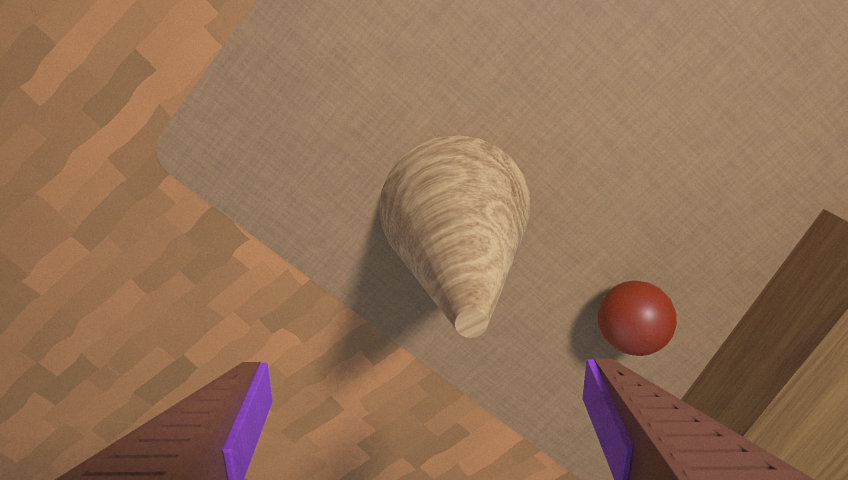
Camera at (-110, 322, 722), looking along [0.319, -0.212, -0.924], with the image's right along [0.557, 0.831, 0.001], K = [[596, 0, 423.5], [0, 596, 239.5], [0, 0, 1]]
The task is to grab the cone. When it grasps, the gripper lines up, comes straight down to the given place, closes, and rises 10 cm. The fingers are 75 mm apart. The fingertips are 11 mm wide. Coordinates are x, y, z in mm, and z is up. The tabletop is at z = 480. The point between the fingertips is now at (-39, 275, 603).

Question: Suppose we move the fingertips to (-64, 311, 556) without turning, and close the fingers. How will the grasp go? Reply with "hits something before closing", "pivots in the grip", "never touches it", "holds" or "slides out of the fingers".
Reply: never touches it

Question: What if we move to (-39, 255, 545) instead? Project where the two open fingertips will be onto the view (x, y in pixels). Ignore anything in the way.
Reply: (265, 305) and (488, 303)

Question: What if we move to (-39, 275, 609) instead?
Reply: (261, 398) and (587, 395)

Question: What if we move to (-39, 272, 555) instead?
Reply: (297, 296) and (535, 293)

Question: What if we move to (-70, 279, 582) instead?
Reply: (221, 240) and (518, 237)

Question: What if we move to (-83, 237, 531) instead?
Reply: (150, 216) and (370, 213)

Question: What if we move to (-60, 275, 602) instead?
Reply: (212, 317) and (540, 313)
